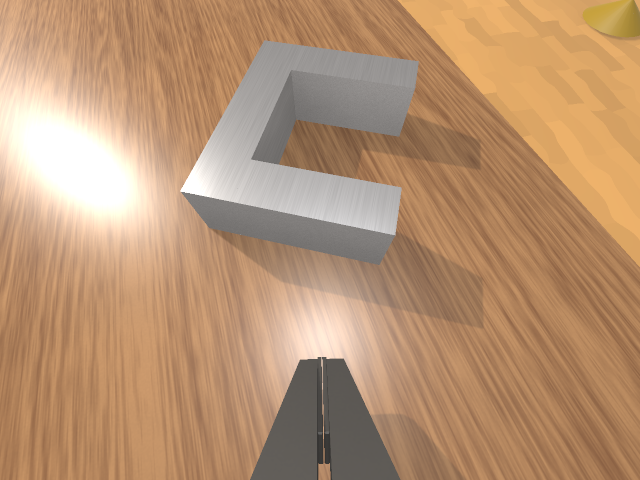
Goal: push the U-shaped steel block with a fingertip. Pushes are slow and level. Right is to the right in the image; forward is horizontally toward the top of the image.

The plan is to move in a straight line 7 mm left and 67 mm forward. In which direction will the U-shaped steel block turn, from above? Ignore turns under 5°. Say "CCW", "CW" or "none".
none

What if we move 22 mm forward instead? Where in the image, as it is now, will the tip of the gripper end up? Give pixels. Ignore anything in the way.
(321, 300)

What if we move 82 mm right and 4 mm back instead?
(592, 382)

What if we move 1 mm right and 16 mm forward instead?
(324, 318)

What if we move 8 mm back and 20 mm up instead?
(322, 408)
